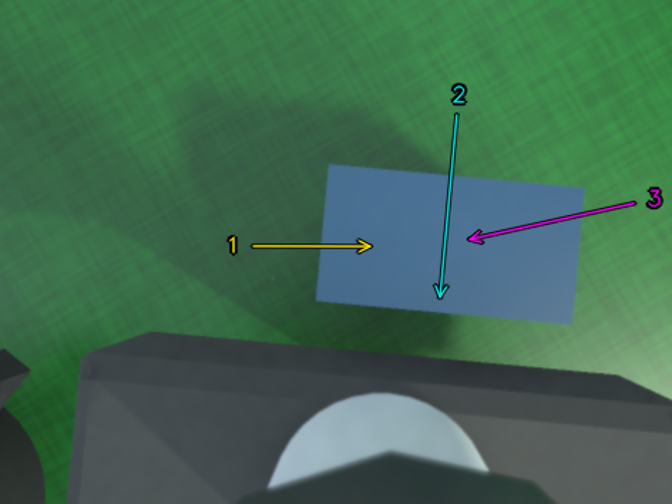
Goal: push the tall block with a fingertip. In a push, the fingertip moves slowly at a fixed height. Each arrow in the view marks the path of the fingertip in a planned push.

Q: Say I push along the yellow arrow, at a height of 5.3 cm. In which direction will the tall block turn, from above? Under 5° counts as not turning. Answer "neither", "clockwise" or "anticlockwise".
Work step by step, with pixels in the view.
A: The push goes from (252, 246) to (370, 246).
In the view, it goes mostly right.
The center of mass is at (431, 247). Projected to the push's height, it's at (437, 246).
The push's line passes through the center of mass.
Pushing right, through the center of mass, slides it with almost no turn.
Answer: neither
